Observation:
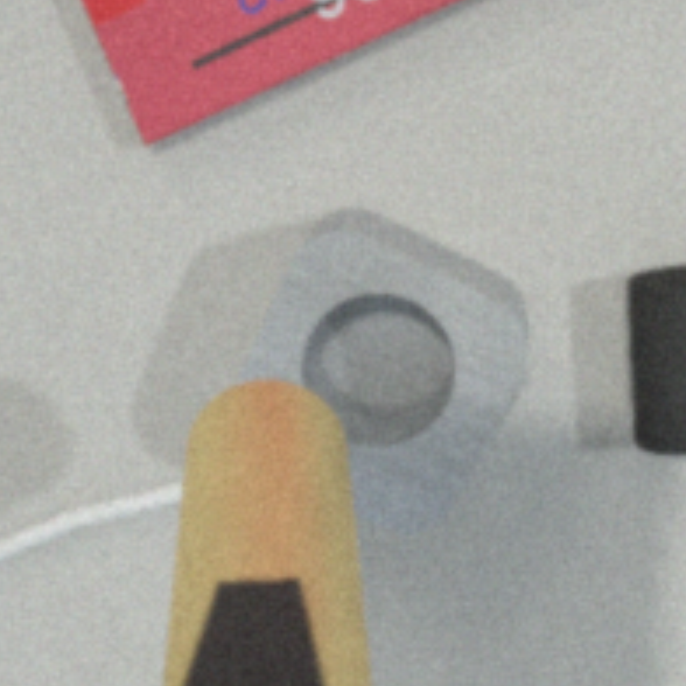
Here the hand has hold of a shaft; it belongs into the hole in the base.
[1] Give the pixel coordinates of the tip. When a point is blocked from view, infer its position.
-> [266, 450]
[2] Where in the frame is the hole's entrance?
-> [378, 371]
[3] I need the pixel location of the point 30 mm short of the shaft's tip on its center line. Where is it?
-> [267, 553]
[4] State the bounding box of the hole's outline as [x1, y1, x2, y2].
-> [301, 293, 455, 446]
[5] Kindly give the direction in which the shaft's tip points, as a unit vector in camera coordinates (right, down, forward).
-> [0.00, -0.56, 0.83]
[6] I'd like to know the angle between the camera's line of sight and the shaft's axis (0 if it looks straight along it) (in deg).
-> 25°
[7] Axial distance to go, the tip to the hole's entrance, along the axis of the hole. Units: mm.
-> Unclear from nearly end-on: roughly 33 to 59 mm. A look from the side would help.
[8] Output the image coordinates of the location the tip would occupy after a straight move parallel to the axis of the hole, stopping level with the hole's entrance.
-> [298, 382]
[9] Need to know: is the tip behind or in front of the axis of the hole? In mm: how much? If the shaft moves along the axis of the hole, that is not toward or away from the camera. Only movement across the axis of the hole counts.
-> behind, 6.4 mm
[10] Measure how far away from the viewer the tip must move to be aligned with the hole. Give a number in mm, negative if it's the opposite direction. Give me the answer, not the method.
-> -6.4
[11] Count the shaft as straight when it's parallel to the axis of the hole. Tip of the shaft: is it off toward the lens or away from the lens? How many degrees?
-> Toward the lens, 5°
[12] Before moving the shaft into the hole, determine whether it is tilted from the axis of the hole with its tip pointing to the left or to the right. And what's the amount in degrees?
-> left, 10°
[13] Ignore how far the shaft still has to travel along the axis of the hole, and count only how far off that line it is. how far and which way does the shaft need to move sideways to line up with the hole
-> 11.1 mm right
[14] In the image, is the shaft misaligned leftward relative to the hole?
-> Yes
